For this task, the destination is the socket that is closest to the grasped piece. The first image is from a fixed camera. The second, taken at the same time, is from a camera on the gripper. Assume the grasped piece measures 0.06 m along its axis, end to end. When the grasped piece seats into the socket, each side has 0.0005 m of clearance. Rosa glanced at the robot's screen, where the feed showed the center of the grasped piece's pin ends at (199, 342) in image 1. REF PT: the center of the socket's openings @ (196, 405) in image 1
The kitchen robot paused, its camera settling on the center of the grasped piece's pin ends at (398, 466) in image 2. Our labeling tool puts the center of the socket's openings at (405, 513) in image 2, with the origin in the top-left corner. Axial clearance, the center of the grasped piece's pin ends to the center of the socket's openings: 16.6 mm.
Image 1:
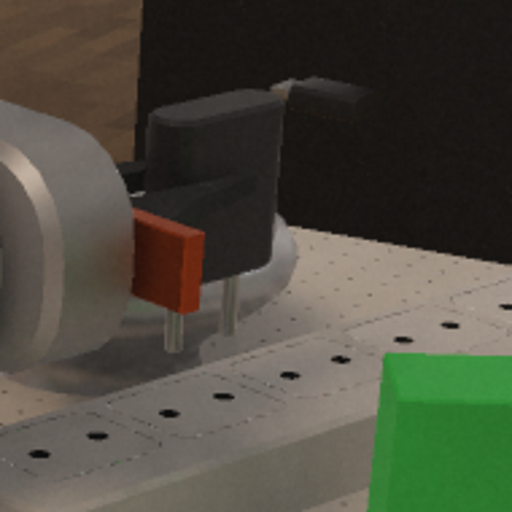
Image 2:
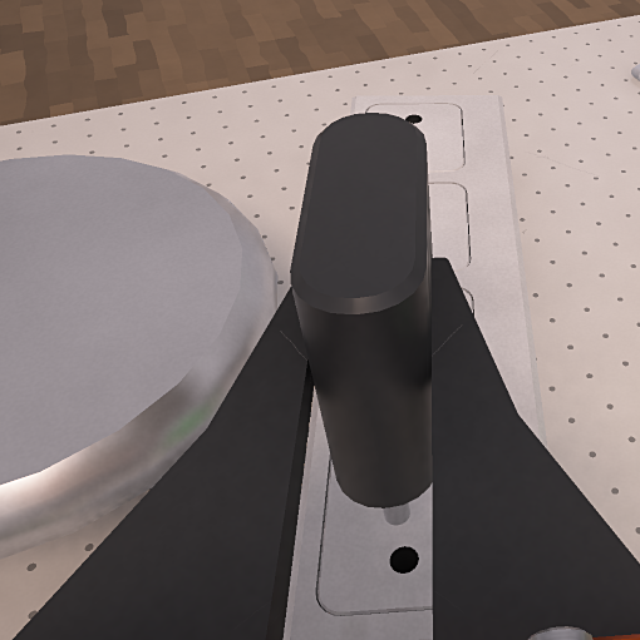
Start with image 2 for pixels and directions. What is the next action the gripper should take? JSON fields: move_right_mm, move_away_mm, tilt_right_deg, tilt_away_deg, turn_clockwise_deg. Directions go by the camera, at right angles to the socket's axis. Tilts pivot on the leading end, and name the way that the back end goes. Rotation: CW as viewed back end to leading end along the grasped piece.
{"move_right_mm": 0.1, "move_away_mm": 0.5, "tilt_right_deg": 0, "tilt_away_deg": 0, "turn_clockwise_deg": 0}

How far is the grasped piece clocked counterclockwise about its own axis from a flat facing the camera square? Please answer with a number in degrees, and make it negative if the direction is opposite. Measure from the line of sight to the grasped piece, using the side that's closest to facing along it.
-7
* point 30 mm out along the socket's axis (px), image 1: (205, 290)
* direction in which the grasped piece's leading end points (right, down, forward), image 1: [0.00, 0.89, 0.46]
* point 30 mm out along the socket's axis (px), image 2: (393, 418)
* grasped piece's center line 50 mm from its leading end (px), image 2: (371, 252)
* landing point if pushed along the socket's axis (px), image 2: (405, 515)
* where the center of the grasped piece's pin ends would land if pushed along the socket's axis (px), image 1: (195, 405)
